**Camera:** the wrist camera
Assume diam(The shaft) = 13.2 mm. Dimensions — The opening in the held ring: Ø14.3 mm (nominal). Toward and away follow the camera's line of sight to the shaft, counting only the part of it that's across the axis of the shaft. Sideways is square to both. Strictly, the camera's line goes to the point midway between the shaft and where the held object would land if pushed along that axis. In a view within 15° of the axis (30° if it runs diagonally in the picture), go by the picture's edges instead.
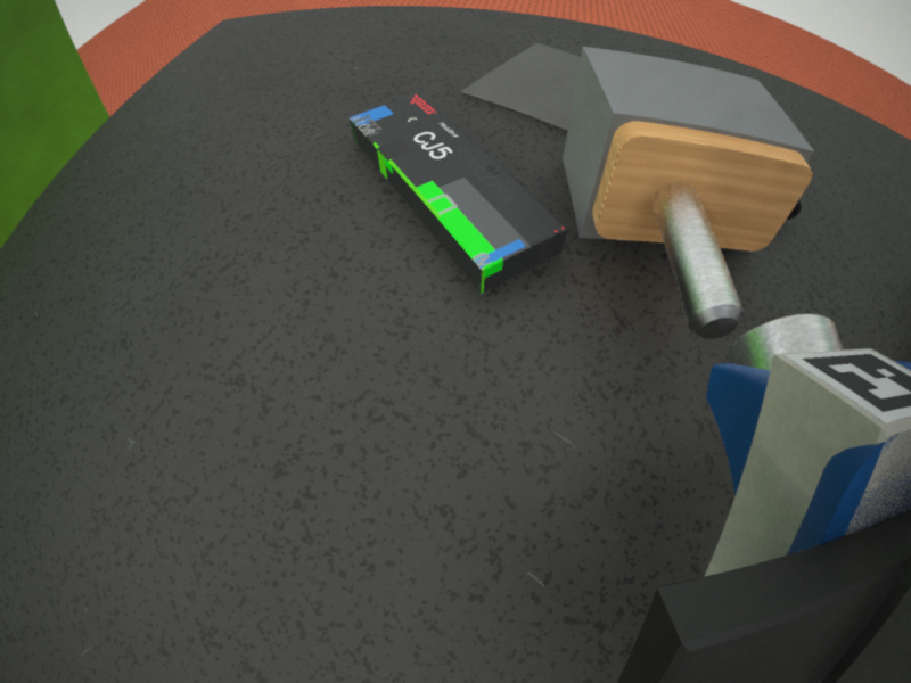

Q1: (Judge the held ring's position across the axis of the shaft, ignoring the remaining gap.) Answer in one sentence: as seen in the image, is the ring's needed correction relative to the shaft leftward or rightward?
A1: Its needed correction is leftward.
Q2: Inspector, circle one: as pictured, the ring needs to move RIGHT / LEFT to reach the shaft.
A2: Left
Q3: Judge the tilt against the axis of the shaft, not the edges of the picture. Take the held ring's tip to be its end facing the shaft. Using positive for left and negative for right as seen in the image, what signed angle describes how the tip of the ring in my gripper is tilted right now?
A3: -2°
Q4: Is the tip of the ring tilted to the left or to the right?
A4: The tip is tilted to the right.
